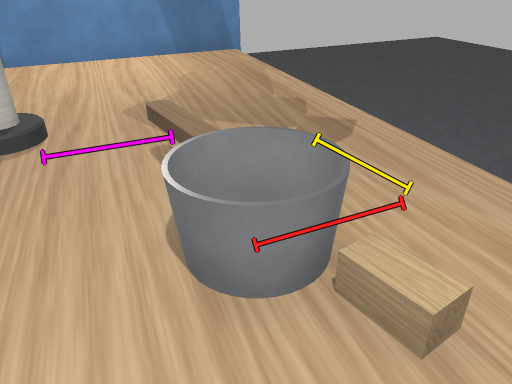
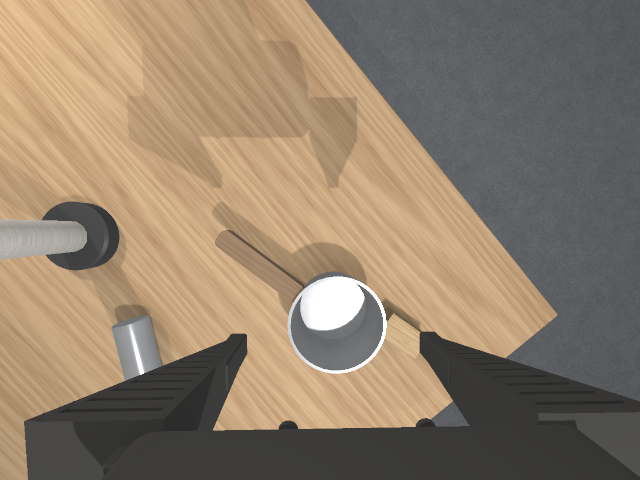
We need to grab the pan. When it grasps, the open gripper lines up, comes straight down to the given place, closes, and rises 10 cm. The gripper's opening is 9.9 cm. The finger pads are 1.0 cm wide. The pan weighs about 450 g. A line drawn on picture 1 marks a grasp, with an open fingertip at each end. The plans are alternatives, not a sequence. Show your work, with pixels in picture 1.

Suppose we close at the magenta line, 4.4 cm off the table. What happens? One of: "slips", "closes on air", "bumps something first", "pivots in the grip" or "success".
Open fingertips: (43, 157) and (171, 137)
Way in: a finger hits the pan at (171, 118).
Answer: bumps something first

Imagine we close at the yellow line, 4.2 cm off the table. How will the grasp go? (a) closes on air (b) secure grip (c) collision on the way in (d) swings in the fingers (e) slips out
Open fingertips: (316, 139) and (408, 187)
Way in: clear.
Between the pads: nothing. They close 2.7 cm to the side of it.
Answer: a
